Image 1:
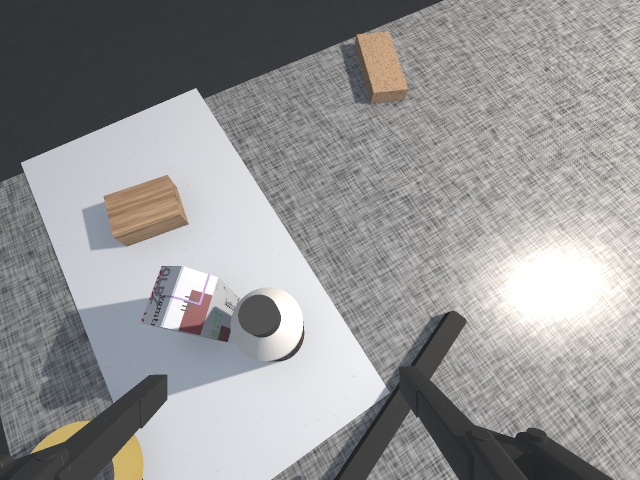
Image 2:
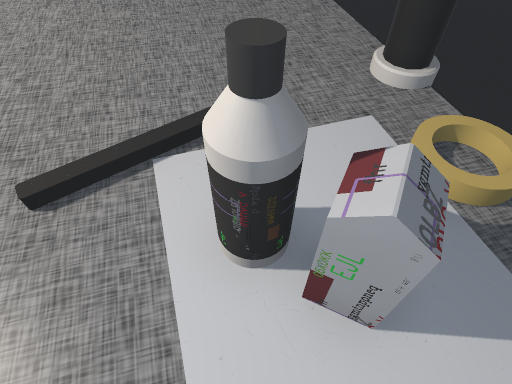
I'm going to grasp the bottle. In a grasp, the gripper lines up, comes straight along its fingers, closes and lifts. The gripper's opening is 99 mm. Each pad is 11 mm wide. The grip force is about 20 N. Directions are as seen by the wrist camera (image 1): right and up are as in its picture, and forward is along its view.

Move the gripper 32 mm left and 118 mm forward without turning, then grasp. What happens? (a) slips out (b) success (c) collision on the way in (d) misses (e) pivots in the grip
b

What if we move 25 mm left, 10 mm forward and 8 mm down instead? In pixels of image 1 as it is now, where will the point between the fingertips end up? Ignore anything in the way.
(233, 389)

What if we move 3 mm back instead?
(284, 385)

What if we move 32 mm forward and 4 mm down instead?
(291, 364)

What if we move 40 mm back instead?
(271, 437)

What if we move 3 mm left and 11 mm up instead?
(277, 356)

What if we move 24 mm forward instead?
(290, 362)

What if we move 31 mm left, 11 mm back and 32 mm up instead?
(204, 313)

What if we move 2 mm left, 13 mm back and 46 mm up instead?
(275, 279)
